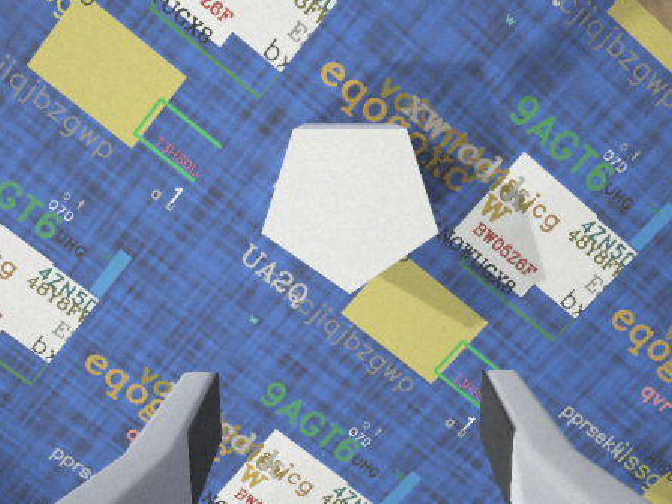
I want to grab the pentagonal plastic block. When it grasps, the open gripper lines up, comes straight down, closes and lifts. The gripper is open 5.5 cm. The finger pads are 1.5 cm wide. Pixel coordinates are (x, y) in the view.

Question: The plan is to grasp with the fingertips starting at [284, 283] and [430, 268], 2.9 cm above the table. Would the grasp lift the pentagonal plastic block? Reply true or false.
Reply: false
